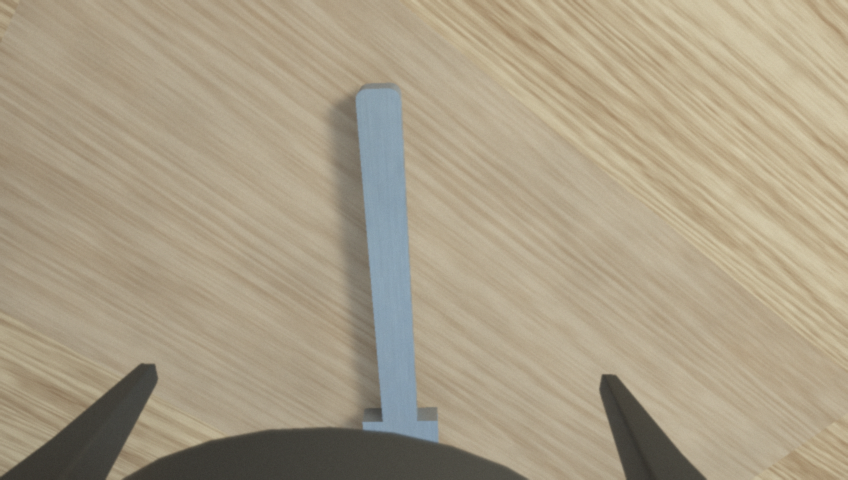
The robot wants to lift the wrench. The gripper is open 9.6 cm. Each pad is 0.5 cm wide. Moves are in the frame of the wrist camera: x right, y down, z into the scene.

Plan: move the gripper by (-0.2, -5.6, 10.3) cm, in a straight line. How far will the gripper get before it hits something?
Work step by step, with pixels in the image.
Path of the gripper's tip: (378, 376) to (393, 170)
Height above the table: 12.4 cm to 0.7 cm
Nothing is in the way.
Answer: All the way
